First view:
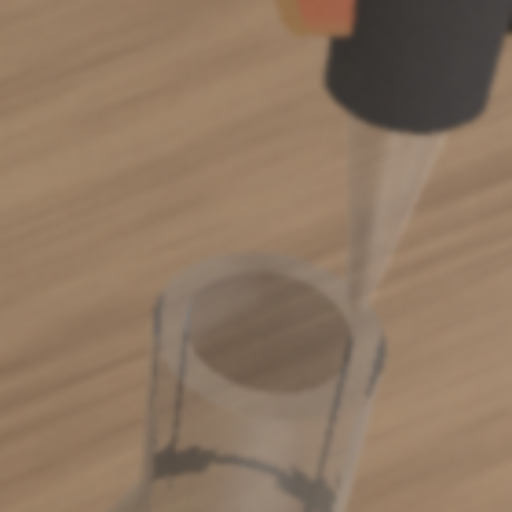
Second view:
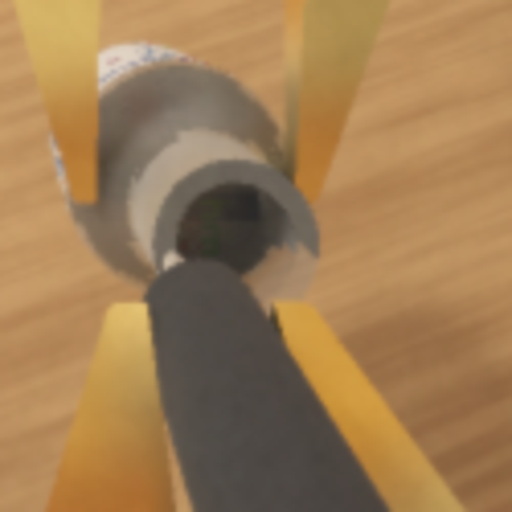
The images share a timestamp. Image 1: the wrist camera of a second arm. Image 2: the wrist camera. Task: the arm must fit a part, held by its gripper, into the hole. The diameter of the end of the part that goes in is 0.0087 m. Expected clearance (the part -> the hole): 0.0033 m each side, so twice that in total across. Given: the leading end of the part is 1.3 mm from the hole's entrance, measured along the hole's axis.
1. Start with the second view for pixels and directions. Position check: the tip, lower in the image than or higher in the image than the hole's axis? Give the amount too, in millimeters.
Lower, 1.5 mm
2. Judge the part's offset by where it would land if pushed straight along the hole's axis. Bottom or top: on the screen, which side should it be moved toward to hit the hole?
top
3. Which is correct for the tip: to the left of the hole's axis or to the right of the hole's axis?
Left
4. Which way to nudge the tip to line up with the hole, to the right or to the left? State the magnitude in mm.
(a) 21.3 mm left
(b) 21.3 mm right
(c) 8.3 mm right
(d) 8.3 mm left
c
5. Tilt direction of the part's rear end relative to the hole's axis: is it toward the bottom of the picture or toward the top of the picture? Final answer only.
Down
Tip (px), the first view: (357, 306)
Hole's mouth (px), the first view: (267, 328)
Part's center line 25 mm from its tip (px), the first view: (407, 72)
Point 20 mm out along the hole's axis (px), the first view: (297, 156)
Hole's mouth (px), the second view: (236, 244)
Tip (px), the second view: (171, 259)
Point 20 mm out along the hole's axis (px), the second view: (269, 282)
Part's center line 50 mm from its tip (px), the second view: (244, 421)
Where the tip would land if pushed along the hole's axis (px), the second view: (170, 257)
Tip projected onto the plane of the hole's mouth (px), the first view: (354, 316)
